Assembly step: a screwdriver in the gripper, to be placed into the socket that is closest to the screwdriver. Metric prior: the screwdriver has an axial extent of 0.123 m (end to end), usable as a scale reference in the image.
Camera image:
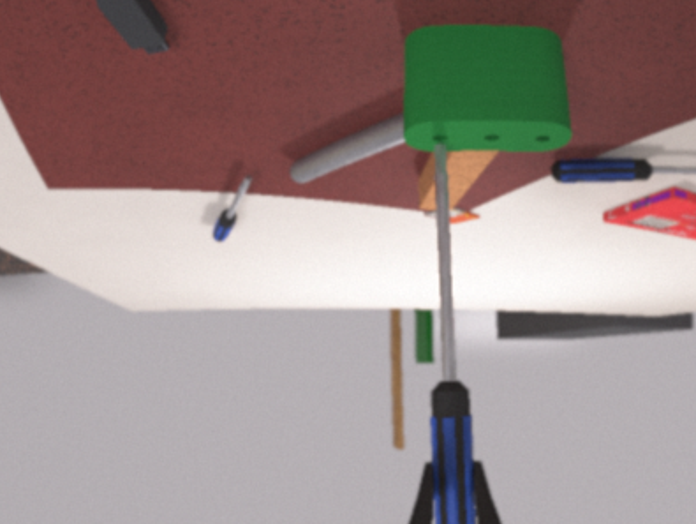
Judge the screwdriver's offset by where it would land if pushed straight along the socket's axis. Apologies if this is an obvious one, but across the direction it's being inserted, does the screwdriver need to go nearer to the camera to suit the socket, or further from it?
nearer

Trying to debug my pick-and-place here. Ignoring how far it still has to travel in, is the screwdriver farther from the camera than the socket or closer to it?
Farther

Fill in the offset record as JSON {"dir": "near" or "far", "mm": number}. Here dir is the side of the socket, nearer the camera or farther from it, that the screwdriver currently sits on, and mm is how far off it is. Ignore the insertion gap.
{"dir": "far", "mm": 2}
